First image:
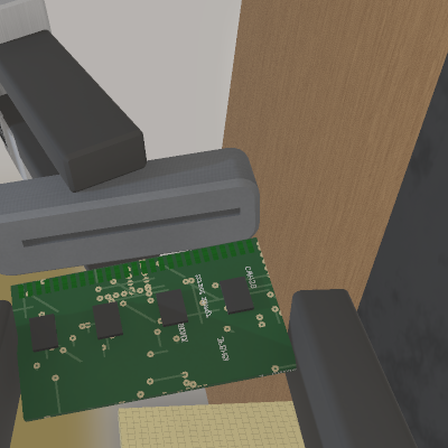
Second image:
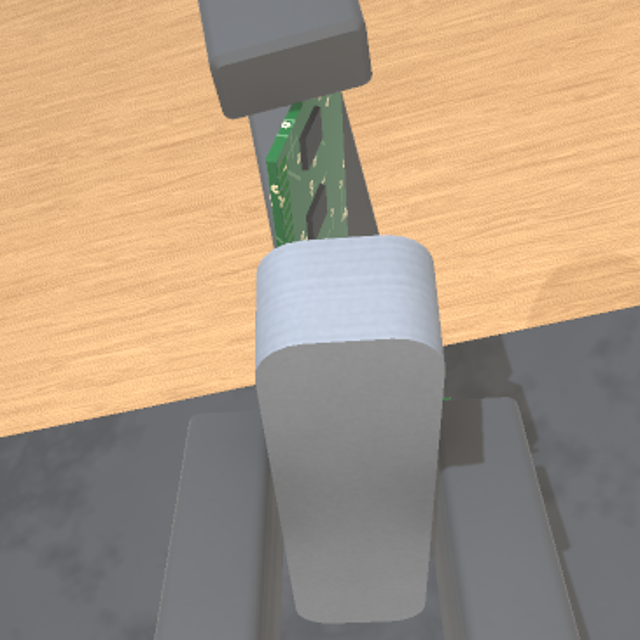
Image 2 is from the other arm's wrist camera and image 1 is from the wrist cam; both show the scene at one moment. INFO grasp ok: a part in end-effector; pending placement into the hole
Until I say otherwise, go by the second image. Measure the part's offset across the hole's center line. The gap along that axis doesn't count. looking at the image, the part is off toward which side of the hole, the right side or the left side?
the left side
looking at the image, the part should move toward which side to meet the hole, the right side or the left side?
the right side
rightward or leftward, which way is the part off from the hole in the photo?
leftward
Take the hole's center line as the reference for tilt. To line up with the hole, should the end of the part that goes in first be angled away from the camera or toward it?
away
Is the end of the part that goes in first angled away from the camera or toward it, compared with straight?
toward
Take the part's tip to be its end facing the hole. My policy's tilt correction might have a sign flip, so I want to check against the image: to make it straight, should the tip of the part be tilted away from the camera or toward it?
The tip should be tilted away from the camera.
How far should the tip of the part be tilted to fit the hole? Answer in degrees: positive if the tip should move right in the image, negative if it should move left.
+17°
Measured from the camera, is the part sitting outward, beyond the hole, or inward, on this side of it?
Outward
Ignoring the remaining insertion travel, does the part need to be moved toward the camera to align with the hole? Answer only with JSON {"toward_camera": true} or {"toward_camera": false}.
{"toward_camera": true}
